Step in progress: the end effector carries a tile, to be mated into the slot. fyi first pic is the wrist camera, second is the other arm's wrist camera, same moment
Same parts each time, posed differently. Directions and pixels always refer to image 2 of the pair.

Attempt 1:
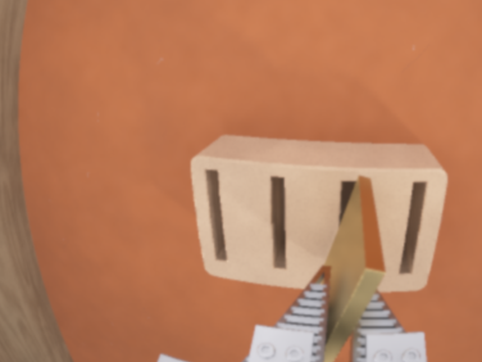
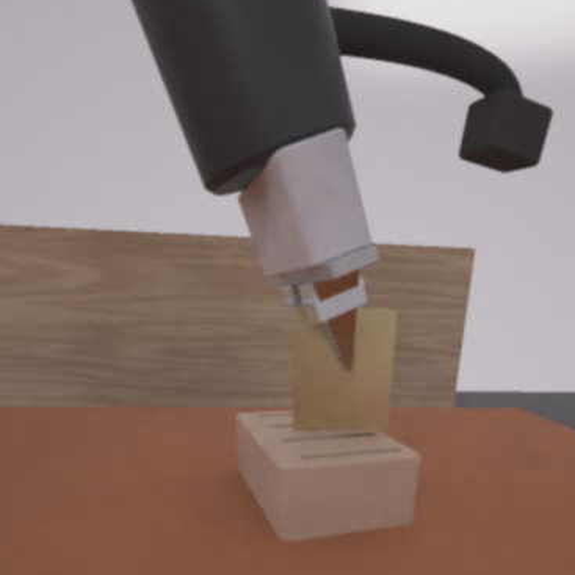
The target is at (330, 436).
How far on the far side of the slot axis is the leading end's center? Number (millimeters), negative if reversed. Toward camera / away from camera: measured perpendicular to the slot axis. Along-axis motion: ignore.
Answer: 2.5

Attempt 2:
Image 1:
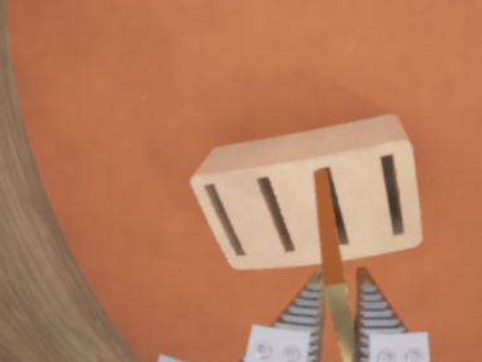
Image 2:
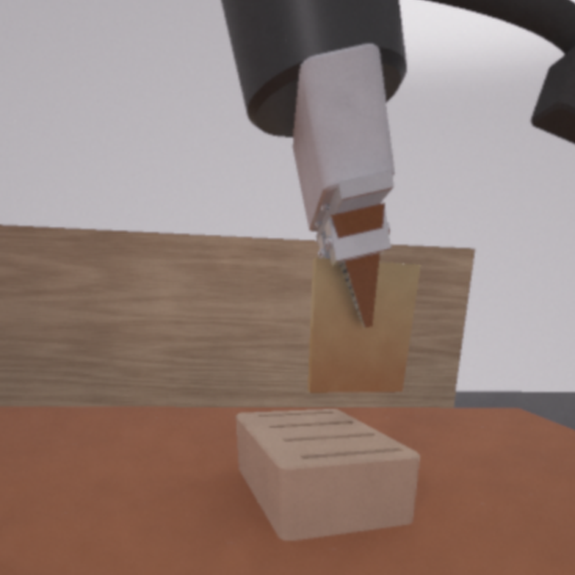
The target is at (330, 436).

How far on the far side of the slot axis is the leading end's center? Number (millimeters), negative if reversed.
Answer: 5.0

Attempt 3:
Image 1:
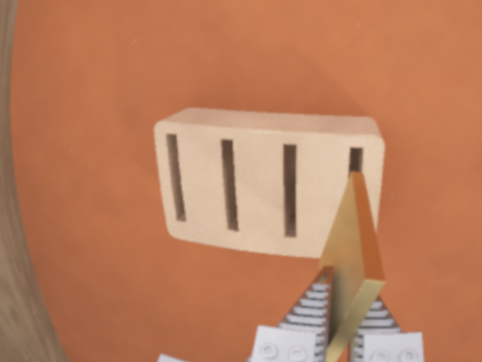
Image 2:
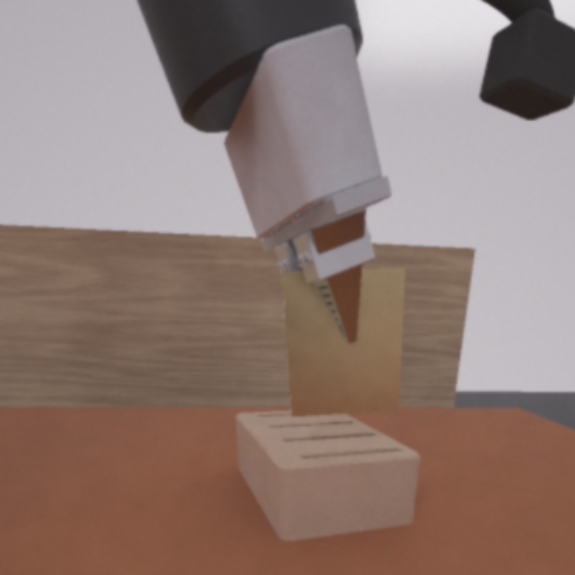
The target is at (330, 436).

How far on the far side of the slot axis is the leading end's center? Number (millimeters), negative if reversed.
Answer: -24.9
